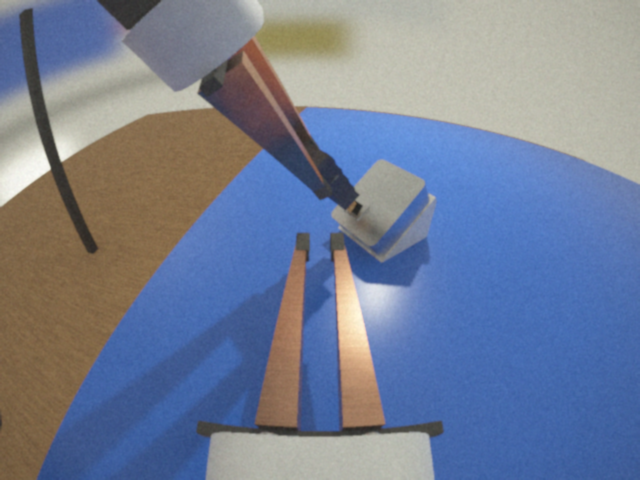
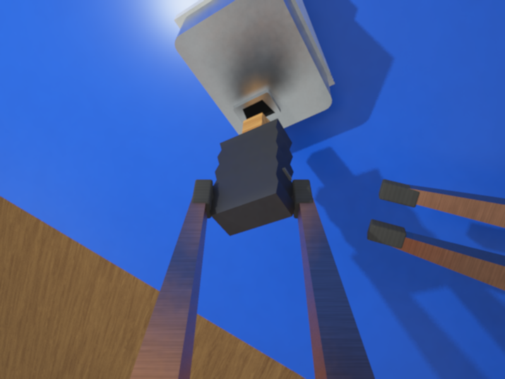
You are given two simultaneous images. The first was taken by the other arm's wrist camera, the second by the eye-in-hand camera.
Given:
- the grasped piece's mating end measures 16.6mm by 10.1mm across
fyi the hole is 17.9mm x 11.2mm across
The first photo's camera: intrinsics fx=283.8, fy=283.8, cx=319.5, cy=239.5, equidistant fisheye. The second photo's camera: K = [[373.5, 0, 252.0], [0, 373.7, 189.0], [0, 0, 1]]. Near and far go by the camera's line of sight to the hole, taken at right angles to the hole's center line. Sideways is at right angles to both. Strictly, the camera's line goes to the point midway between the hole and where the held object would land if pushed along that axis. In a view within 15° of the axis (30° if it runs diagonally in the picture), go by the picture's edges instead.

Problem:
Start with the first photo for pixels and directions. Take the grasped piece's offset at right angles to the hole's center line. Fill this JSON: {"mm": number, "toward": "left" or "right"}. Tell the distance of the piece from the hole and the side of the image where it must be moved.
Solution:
{"mm": 3.0, "toward": "right"}
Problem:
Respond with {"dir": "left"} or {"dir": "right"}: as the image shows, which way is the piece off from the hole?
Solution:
{"dir": "left"}
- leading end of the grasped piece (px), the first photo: (348, 204)
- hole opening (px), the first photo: (354, 206)
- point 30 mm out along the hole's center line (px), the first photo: (340, 188)
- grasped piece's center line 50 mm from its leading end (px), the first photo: (321, 171)
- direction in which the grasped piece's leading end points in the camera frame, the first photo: [0.48, 0.41, 0.77]
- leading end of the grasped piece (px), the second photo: (256, 123)
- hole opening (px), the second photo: (257, 111)
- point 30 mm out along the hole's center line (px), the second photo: (255, 143)
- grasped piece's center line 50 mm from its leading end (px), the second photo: (253, 183)
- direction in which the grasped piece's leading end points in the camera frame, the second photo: [0.04, -0.71, 0.71]
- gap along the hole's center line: 6.8 mm
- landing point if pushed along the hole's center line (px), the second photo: (257, 116)
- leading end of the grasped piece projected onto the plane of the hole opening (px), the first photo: (351, 208)
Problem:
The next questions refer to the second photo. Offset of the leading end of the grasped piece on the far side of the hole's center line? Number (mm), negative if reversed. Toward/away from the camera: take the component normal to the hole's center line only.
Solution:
3.1
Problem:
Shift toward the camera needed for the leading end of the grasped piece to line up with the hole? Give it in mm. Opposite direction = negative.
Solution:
3.1
